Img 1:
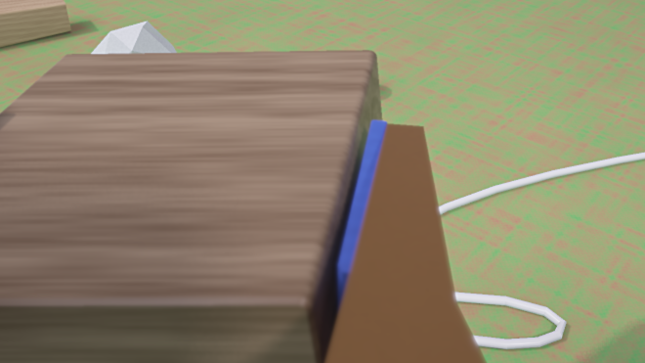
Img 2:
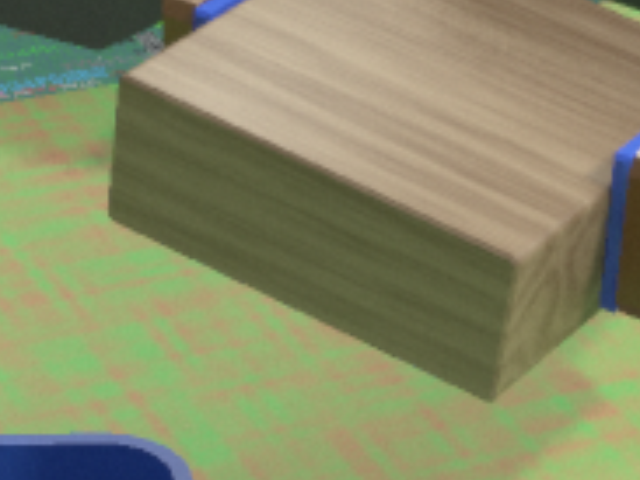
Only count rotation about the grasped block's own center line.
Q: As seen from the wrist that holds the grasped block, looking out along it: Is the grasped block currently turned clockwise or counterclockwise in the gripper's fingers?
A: Counterclockwise

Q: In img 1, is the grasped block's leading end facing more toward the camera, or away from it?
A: Away

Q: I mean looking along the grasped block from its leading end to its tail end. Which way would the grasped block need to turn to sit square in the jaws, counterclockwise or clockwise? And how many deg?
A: Counterclockwise, 6°

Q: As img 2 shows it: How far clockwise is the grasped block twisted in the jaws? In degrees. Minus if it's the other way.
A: +6
